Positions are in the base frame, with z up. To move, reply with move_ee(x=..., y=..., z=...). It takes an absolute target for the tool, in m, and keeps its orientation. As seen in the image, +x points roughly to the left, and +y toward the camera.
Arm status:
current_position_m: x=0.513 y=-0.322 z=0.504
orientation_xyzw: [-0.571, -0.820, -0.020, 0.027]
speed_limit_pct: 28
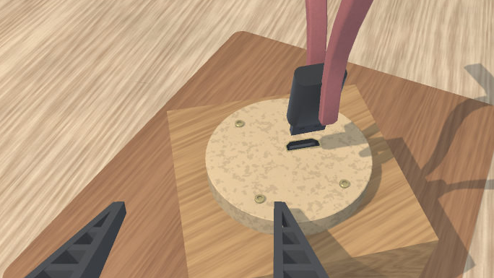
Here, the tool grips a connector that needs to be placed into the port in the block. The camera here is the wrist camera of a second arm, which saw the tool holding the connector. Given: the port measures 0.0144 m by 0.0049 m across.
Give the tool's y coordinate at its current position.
-0.322 m
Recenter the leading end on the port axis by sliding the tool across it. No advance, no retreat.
move_ee(x=0.514, y=-0.327, z=0.504)
